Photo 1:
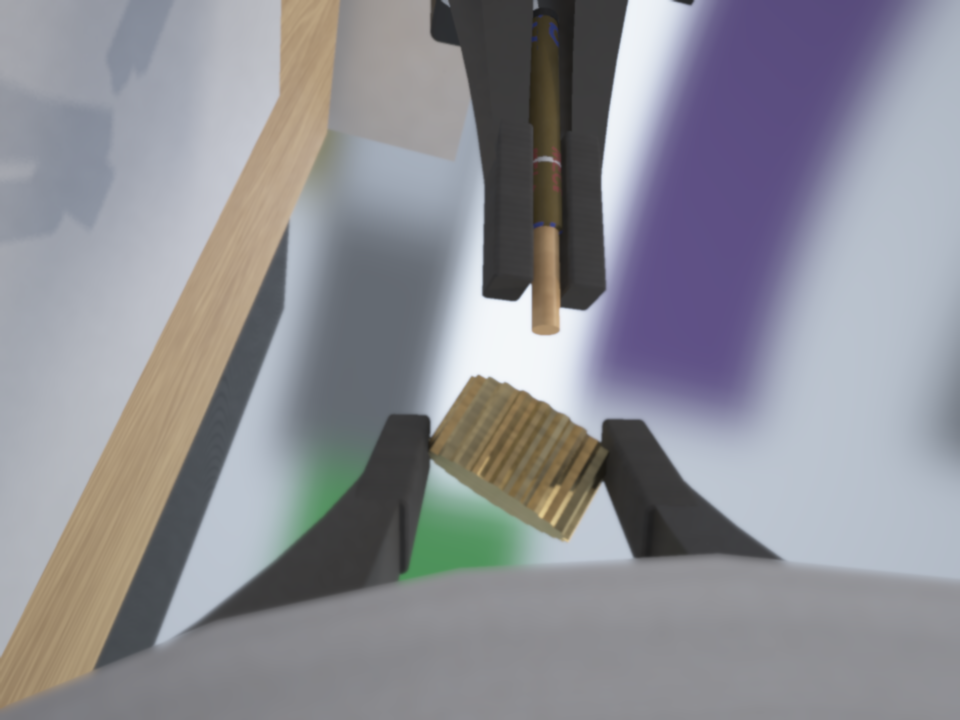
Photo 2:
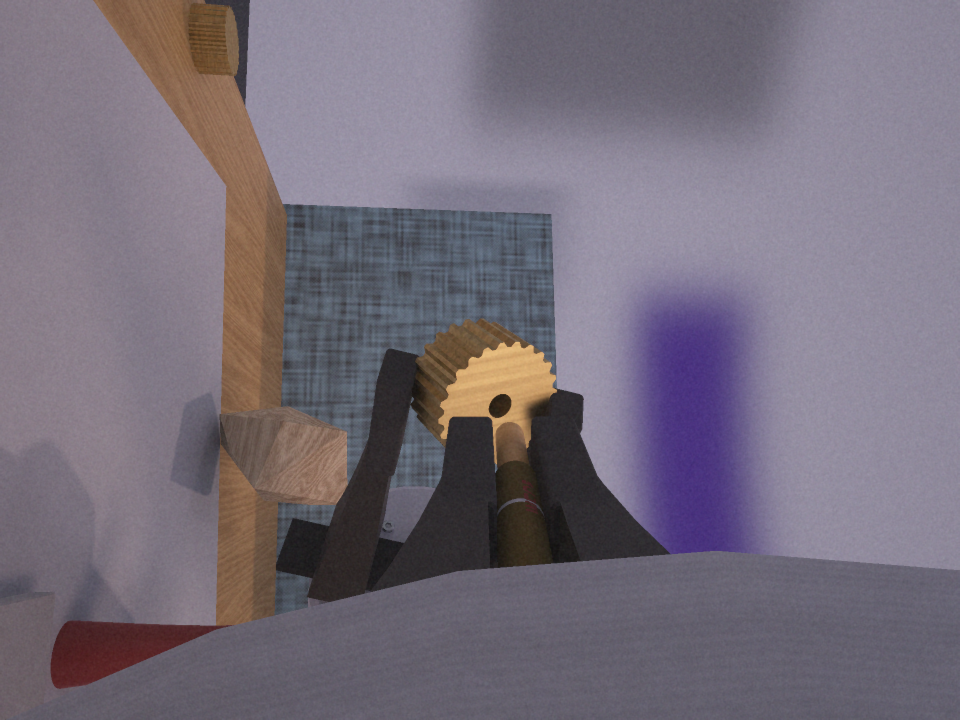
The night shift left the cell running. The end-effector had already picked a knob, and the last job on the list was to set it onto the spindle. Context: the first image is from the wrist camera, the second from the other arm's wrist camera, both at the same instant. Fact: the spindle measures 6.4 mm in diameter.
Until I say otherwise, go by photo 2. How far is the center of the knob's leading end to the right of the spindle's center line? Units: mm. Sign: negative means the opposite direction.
-1.5

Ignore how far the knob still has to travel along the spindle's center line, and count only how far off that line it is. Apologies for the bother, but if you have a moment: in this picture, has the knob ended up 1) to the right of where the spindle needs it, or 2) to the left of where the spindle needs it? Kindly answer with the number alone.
2

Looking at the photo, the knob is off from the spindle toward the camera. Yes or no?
Yes

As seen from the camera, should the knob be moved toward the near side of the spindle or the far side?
far
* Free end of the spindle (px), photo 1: (545, 330)
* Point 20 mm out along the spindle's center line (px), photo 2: (506, 408)

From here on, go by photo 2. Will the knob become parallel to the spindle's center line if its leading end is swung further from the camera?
No
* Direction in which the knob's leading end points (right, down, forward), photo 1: [0.53, -0.81, 0.25]
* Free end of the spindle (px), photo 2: (509, 435)
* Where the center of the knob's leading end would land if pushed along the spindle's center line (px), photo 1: (538, 330)
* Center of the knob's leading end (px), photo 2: (500, 405)
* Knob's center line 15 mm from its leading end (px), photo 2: (472, 382)
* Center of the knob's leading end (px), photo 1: (539, 421)
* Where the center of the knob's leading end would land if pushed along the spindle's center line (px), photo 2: (502, 433)
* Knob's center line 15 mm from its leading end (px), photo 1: (501, 483)

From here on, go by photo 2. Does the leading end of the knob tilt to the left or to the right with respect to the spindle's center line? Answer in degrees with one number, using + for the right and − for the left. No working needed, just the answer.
27

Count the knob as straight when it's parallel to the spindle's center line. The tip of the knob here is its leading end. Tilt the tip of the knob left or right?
Left

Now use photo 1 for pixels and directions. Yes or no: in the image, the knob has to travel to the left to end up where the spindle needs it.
No

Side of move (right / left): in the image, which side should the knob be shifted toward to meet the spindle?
Right

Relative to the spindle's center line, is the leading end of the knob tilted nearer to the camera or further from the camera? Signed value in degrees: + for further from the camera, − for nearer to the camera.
0
